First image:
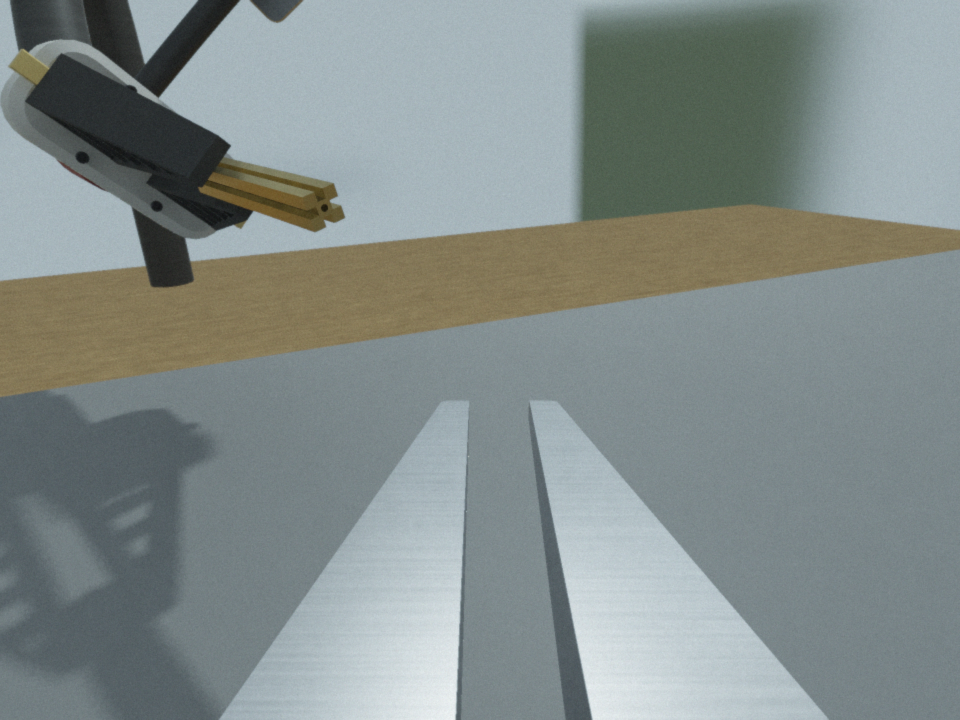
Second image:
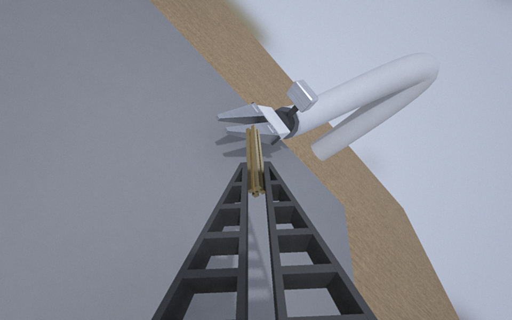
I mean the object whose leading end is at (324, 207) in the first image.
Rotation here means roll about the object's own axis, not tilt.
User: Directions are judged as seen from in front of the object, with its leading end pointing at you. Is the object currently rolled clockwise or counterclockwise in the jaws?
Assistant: Clockwise
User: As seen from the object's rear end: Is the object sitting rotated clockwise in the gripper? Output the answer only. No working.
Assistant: No
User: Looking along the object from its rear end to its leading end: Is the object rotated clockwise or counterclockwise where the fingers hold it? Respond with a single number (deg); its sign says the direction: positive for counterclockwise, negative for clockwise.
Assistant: +31
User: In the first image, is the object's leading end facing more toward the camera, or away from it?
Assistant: Toward
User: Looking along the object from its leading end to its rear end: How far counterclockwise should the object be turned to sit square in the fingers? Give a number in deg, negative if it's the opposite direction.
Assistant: +31
